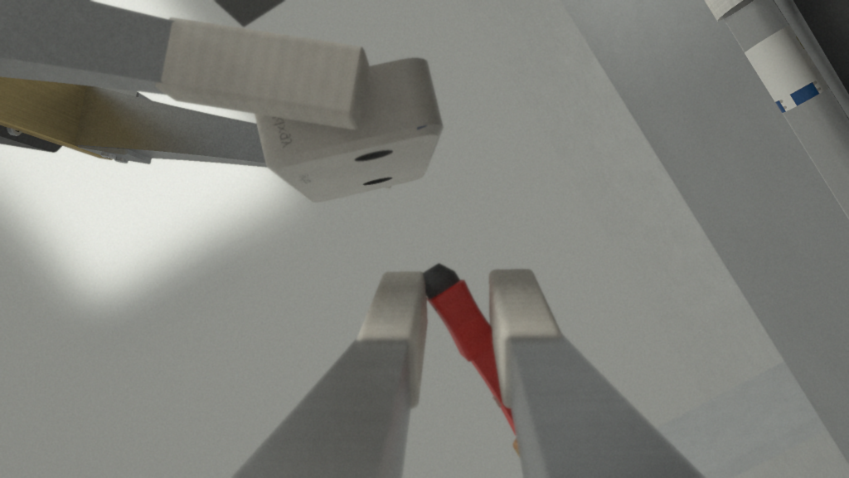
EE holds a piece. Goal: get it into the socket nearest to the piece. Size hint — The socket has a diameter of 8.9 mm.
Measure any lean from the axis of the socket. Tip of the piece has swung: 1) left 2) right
1

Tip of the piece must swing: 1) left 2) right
2

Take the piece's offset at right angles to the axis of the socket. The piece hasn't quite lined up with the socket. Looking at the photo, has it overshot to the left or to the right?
It has overshot to the right.

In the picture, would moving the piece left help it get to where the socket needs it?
Yes
